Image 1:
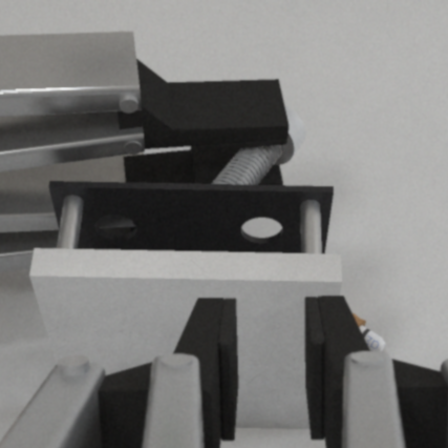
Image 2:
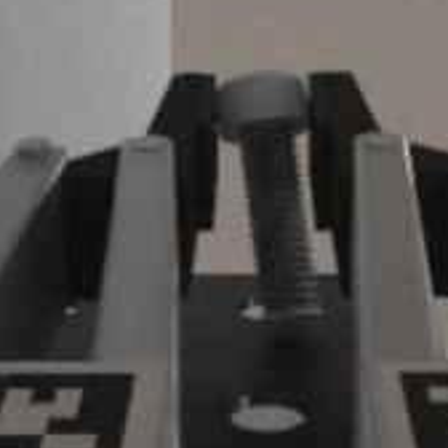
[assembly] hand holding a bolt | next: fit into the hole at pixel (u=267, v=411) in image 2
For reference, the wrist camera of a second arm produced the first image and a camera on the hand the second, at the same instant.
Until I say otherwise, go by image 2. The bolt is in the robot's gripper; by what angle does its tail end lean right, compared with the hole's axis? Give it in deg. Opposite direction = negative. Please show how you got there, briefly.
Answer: Tip at (292, 318)
30 mm back along its center line: (266, 136)
If it were straight, that would be at (290, 131)
The difference has a component of 24.5 px left
At about 6.24 px/mm, that's 24.5 / 6.24 = 3.9 mm
Its tail end leans asin(3.9 / 30) = 7° that way, so its tip points right
Answer: -7

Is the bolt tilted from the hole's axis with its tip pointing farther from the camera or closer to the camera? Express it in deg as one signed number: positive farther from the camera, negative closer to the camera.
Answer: -27

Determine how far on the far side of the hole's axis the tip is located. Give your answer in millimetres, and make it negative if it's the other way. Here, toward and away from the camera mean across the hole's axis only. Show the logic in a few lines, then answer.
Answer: Image 2: tip at (292, 318), hole at (267, 411)
Image 1: tip at (216, 207), hole at (116, 222)
Let g be the gap along the axis, d the offset away from image 2's camera, and s the offset to the right in image 2
s ≈ 3.7 mm
In image 2 it looks 14.0 mm out along the axis: 0.9 g + 0.44 d - 0.01 s = 14.0
In image 1 it looks 25.3 mm across the axis (right is positive): 0.99 d - 0.16 s = 25.3
Solving: g = 2.8 mm, d = 26.2 mm
Answer: 26.2

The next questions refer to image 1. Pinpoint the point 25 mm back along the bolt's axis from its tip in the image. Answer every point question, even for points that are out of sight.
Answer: (259, 153)

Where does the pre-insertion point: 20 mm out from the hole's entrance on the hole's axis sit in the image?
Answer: (122, 164)

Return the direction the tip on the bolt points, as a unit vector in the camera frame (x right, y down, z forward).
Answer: [-0.47, 0.66, -0.58]

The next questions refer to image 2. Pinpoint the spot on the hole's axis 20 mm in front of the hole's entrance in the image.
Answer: (265, 267)

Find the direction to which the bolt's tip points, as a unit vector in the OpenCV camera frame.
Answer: [0.12, 0.94, -0.31]

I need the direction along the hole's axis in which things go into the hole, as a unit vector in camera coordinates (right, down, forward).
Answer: [0.02, 0.99, 0.16]

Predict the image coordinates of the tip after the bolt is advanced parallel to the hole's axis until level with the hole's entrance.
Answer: (292, 334)

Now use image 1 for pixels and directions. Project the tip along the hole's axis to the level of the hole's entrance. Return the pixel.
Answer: (215, 215)

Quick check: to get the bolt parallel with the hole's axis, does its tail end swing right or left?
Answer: left
